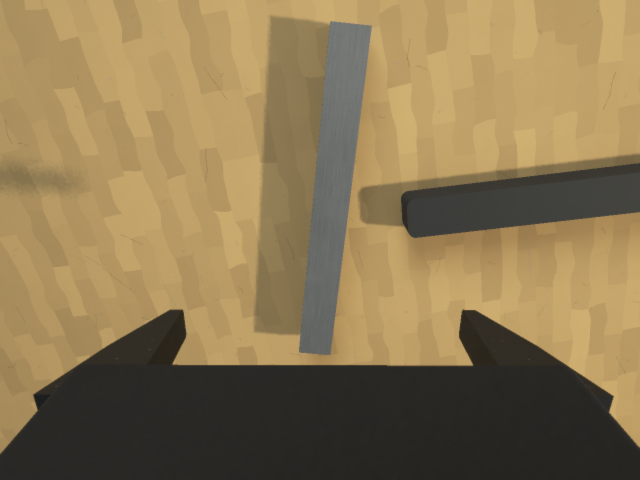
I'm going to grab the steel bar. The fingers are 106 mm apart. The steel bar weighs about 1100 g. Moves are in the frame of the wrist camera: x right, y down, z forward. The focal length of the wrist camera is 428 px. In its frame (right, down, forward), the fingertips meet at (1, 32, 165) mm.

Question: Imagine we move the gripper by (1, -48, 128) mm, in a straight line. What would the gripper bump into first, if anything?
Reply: The hammer
